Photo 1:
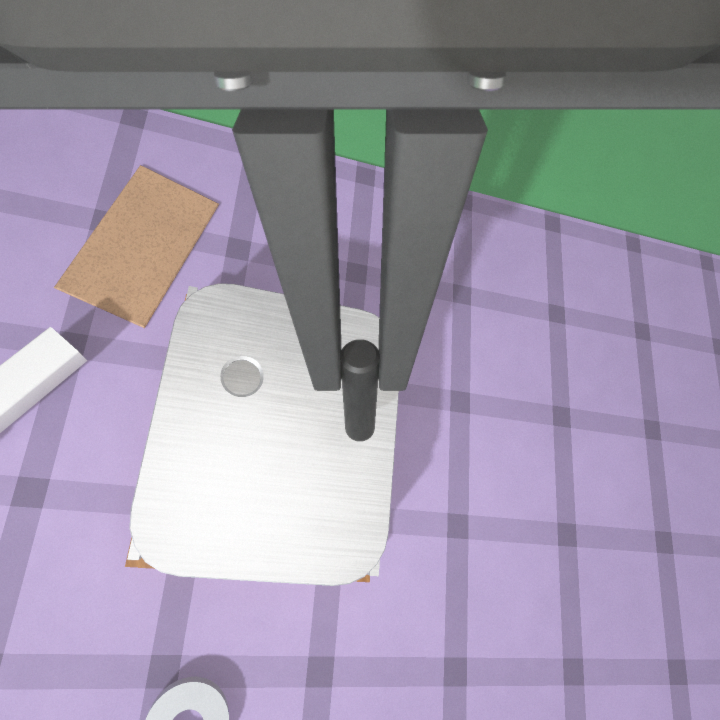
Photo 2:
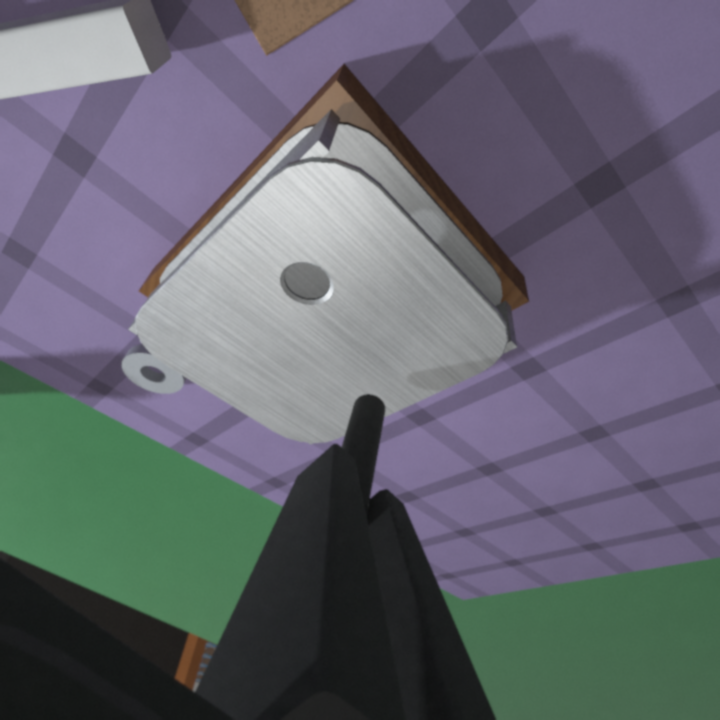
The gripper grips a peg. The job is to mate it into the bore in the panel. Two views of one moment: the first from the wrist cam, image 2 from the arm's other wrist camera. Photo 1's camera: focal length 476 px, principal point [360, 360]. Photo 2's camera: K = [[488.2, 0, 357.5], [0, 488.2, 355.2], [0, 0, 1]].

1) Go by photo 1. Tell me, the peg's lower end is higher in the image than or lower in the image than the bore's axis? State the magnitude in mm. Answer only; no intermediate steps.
17.3 mm lower
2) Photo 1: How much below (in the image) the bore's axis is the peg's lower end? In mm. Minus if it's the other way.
+17.3
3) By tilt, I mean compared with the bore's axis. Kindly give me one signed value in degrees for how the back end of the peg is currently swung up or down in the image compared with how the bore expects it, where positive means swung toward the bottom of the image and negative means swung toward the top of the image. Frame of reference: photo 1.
-14.3°
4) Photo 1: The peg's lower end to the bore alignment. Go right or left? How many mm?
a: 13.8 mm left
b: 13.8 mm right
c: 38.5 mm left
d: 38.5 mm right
c
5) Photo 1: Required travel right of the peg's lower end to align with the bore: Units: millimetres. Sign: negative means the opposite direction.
-38.5
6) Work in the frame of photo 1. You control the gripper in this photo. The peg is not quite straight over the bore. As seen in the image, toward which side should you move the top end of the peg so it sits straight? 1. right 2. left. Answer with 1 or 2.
1
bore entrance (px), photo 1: [242, 376]
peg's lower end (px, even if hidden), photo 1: [359, 428]
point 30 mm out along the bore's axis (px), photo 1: [246, 351]
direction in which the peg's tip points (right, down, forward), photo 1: [0.00, 0.51, 0.86]
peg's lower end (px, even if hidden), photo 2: [369, 406]
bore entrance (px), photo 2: [306, 284]
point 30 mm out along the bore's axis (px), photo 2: [281, 369]
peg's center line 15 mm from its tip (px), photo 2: [363, 435]
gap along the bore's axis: 9.0 mm
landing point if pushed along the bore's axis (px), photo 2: [372, 383]
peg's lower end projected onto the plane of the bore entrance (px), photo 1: [353, 432]
